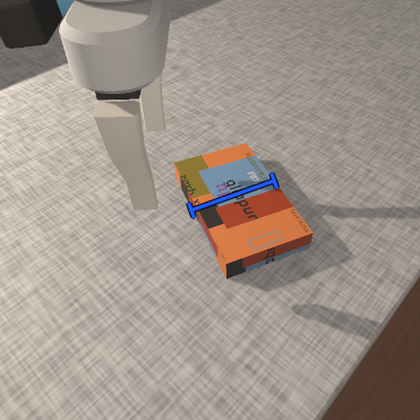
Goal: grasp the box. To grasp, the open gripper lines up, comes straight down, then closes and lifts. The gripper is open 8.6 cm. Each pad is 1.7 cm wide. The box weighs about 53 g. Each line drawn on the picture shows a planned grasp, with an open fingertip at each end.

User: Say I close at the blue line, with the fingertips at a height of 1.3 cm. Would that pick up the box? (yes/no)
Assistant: yes
